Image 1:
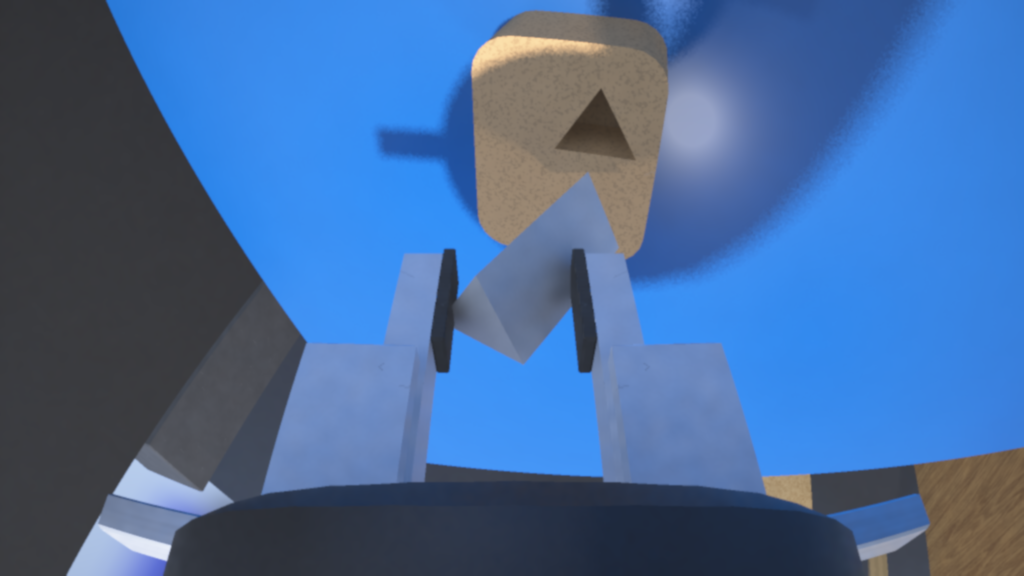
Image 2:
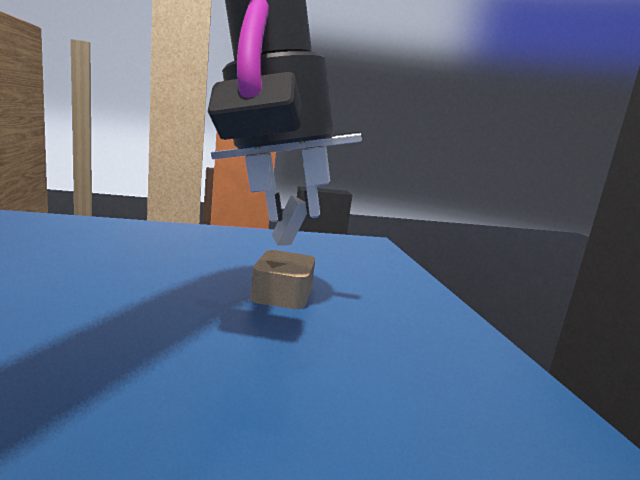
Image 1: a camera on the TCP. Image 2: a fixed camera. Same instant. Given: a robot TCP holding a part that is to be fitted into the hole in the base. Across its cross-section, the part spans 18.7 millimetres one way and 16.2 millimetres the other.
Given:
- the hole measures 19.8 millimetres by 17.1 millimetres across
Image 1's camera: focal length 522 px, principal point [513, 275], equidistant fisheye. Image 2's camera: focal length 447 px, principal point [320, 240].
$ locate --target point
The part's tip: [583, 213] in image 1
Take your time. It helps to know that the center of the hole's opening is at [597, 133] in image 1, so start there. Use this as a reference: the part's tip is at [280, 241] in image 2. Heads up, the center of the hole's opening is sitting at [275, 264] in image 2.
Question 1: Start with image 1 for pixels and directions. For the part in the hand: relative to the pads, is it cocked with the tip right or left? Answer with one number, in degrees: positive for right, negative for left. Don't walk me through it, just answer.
34
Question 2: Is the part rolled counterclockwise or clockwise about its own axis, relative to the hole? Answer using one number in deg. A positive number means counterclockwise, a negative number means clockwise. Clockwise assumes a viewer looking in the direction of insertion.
0
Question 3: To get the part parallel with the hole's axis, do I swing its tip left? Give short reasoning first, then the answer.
Tip at [583, 213]
30 mm back along its center line: [507, 292]
If it were straight, that would be at [559, 308]
The difference has a component of 55.0 px left
At about 5.55 px/mm, that's 55.0 / 5.55 = 9.9 mm
Its back end leans asin(9.9 / 30) = 19° that way, so its tip points right
=> yes
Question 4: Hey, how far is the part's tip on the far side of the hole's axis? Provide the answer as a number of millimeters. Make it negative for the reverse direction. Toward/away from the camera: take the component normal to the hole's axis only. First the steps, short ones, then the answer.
Image 1: tip at [583, 213], hole at [597, 133]
Image 2: tip at [280, 241], hole at [275, 264]
Let g be the gap along the axis, d the offset away from image 1's camera, and s the offset to the right in image 1
s ≈ 1.6 mm
In image 1 it looks 17.9 mm out along the axis: 0.44 g + 0.9 d - 0.01 s = 17.9
In image 2 it looks 18.8 mm out along the axis: 0.95 g + 0.31 d + 0.1 s = 18.8
Solving: g = 15.6 mm, d = 12.3 mm
=> 12.3
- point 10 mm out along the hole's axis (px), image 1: [591, 152]
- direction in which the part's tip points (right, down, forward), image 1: [0.55, -0.55, 0.62]
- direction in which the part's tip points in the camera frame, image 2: [-0.45, 0.85, 0.28]
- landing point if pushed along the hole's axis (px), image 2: [278, 259]
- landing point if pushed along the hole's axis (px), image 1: [592, 178]
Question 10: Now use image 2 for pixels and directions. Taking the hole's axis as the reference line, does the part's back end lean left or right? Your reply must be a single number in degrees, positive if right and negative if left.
19
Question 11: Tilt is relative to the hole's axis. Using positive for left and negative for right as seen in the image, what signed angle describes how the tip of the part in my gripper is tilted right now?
19°
